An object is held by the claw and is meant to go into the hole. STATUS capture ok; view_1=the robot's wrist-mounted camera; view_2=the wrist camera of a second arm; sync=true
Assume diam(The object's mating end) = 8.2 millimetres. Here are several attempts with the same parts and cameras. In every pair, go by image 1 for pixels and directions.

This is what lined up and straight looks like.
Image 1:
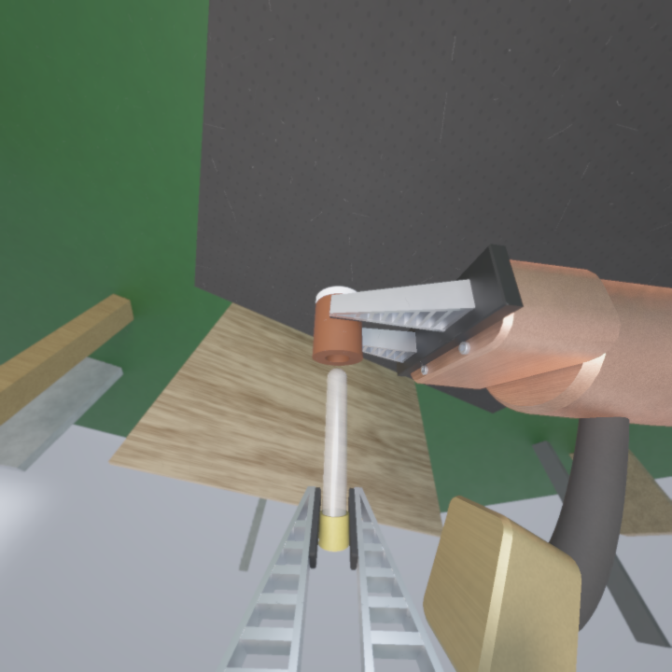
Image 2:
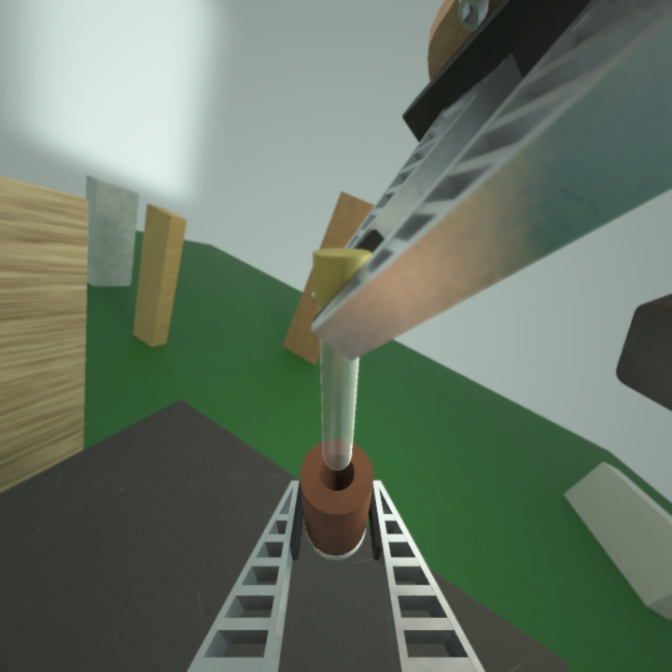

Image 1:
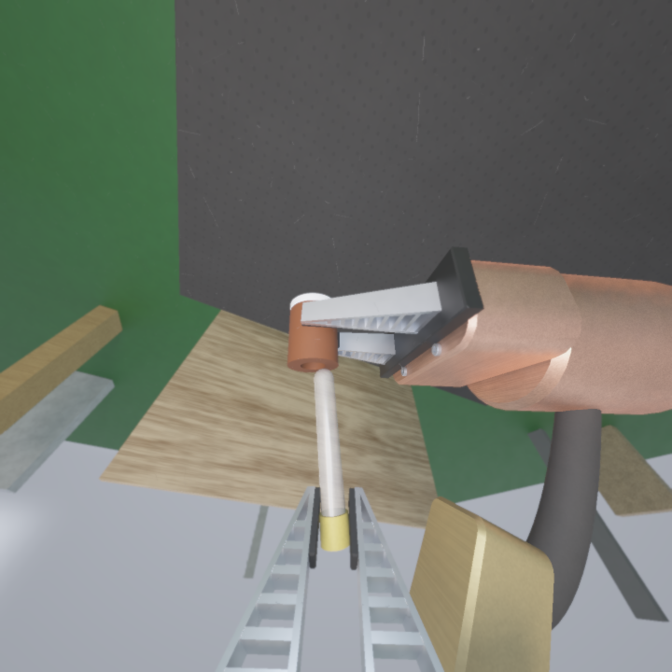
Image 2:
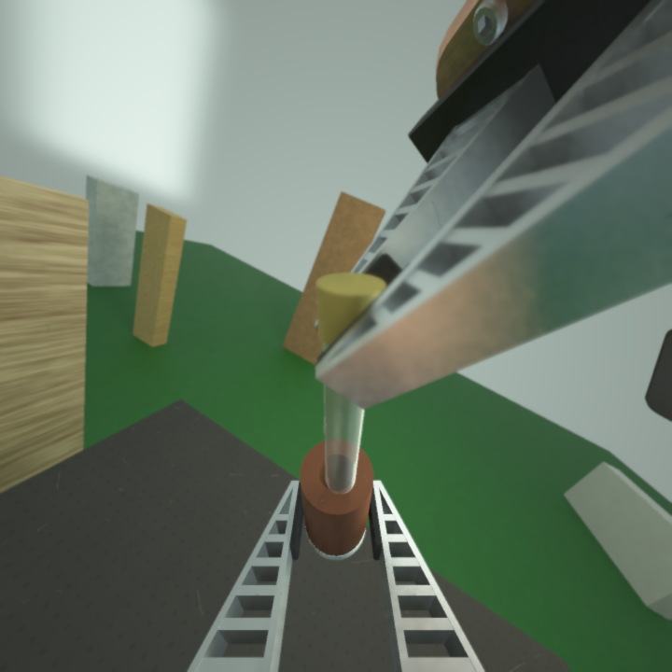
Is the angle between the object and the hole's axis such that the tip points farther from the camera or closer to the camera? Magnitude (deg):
0°
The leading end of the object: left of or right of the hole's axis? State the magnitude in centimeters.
0.43 cm right
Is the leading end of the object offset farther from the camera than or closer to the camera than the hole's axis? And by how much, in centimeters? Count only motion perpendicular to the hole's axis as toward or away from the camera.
0.08 cm closer
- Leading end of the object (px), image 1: (323, 369)
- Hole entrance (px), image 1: (313, 366)
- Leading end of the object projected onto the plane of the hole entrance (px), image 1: (323, 365)

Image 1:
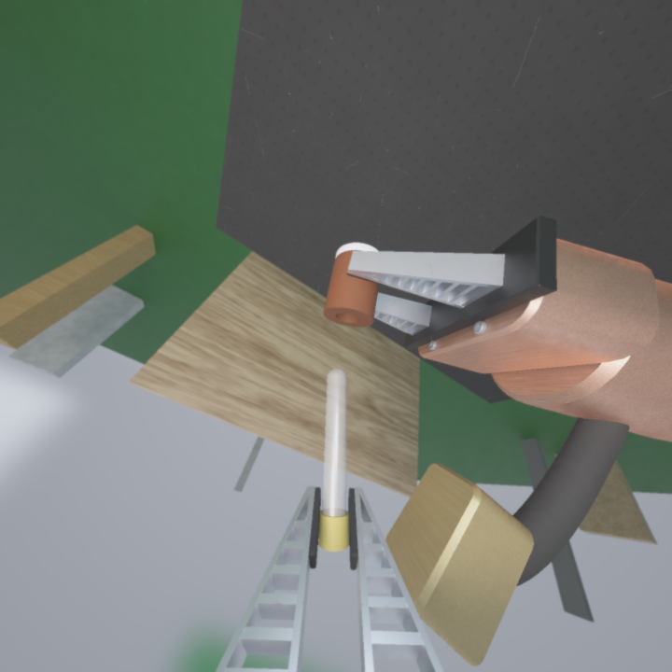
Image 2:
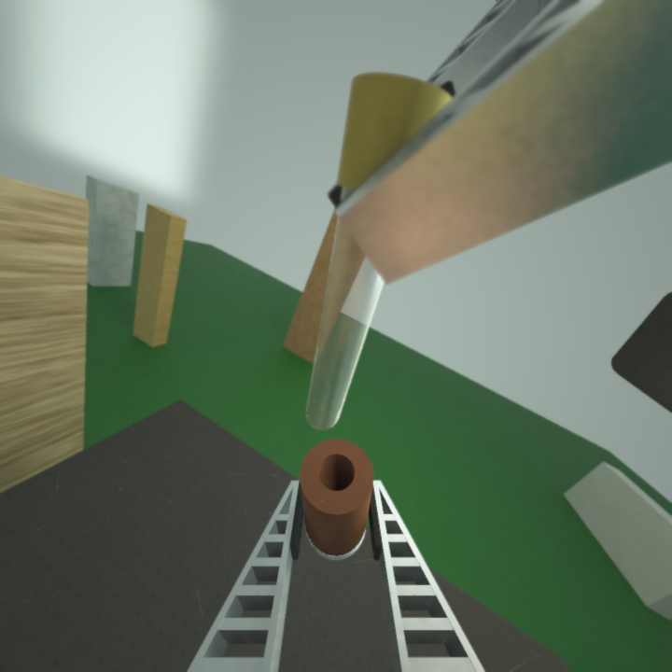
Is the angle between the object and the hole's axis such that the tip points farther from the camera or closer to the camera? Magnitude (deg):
9° farther
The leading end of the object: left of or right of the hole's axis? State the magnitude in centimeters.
0.03 cm left
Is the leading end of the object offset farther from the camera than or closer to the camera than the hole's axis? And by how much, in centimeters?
0.44 cm farther
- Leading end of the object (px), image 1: (337, 368)
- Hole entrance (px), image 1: (347, 318)
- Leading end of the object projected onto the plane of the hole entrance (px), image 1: (346, 321)

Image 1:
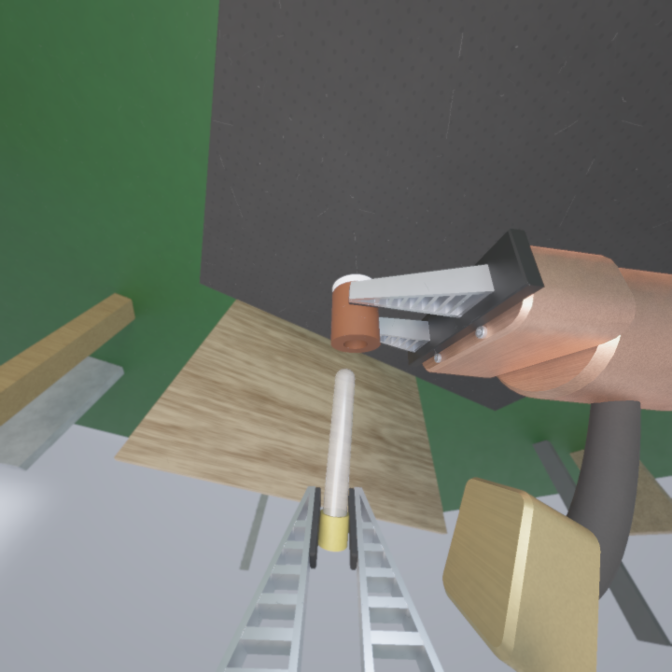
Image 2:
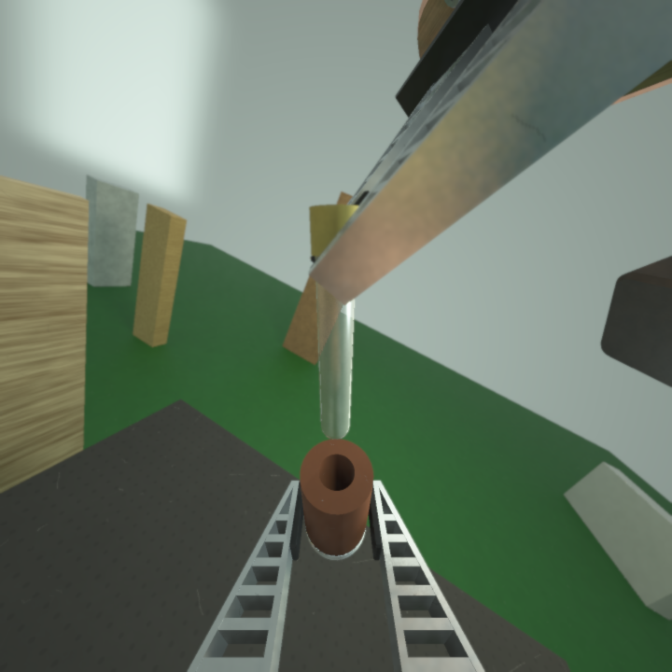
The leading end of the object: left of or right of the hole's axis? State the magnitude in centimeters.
0.43 cm left
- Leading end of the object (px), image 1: (345, 369)
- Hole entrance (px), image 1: (355, 344)
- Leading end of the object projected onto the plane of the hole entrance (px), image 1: (346, 344)

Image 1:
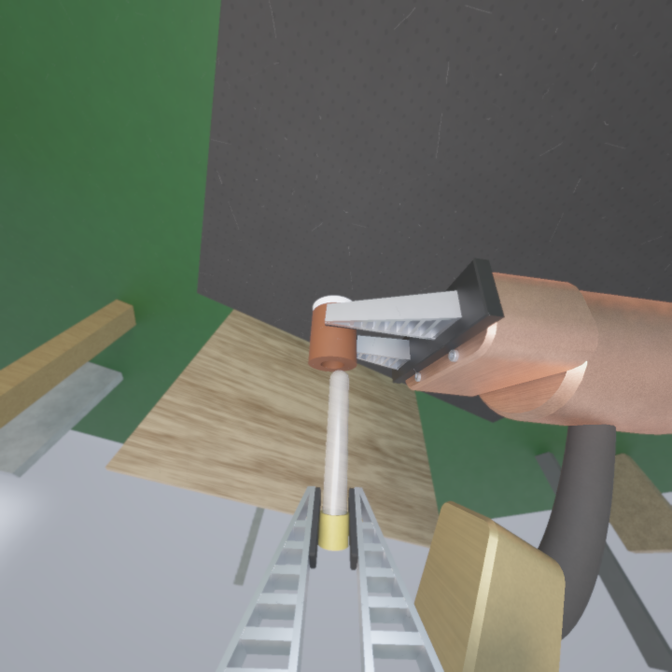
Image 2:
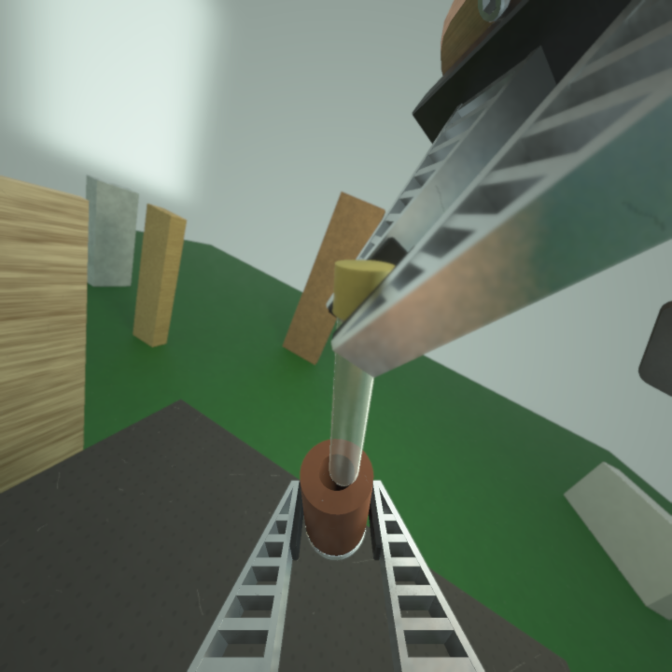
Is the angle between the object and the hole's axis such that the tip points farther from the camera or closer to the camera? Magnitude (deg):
2° farther
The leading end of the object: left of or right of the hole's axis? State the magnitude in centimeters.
0.34 cm right
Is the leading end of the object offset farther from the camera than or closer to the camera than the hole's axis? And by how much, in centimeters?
0.14 cm closer
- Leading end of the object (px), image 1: (339, 370)
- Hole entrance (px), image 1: (332, 364)
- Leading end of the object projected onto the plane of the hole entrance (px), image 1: (340, 364)
